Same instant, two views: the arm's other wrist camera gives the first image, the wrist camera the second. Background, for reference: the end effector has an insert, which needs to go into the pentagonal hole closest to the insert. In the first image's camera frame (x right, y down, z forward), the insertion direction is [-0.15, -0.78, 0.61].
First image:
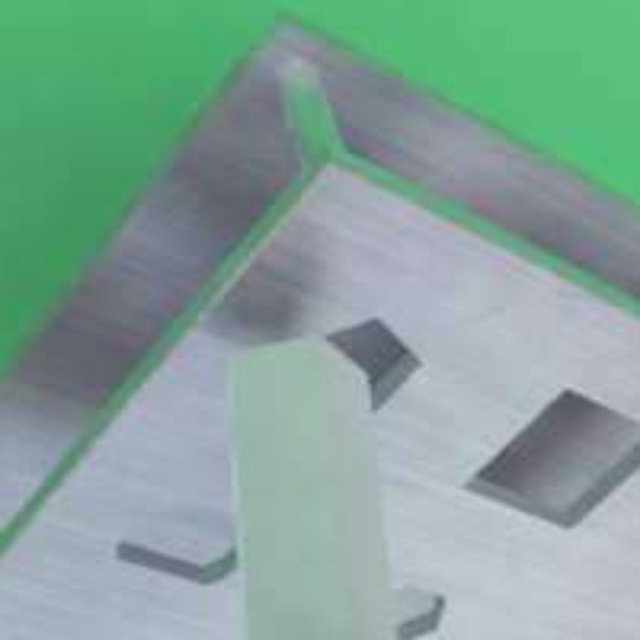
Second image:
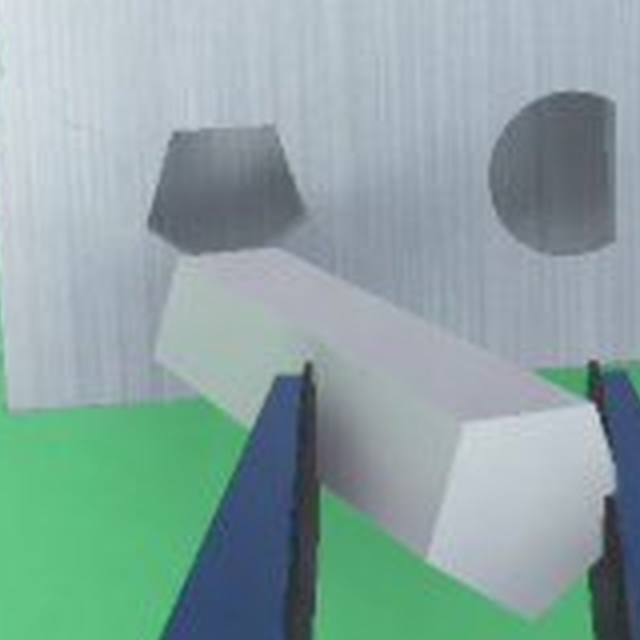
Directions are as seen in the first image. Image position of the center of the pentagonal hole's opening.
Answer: (351, 371)
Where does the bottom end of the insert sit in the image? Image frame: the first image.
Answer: (290, 376)
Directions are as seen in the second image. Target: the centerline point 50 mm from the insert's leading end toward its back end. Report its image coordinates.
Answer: (438, 450)
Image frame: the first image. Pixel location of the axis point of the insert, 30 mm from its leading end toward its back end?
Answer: (312, 621)
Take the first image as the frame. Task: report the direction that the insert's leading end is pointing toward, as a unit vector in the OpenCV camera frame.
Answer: [-0.05, -0.89, 0.44]
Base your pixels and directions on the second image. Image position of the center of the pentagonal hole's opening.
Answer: (226, 197)
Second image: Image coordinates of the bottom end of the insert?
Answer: (230, 321)
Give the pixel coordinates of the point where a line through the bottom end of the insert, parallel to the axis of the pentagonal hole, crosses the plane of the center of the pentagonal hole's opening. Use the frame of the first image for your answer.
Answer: (280, 336)
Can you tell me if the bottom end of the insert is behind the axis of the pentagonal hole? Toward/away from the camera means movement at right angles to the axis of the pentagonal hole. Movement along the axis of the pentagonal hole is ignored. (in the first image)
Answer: No
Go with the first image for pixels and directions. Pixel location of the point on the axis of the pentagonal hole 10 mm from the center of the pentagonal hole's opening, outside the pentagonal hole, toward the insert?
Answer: (369, 433)
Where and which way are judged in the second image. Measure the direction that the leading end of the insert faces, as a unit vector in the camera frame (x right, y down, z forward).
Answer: [-0.36, -0.15, 0.92]
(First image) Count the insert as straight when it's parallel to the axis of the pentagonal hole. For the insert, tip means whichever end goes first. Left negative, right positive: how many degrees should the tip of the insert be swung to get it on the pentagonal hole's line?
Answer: -8°
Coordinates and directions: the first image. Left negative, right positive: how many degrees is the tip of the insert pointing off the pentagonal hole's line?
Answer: 8°
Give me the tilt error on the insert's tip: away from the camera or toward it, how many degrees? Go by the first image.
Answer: Toward the camera, 10°
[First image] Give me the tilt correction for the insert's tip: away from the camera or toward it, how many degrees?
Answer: Away from the camera, 10°
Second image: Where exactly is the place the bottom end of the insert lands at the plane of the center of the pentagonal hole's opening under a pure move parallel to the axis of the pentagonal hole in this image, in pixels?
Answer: (223, 305)
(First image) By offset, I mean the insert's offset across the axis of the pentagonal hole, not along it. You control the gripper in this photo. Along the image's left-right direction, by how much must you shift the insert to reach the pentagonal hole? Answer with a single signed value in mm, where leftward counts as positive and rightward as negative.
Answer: -6.8 mm
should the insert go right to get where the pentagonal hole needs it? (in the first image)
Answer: yes
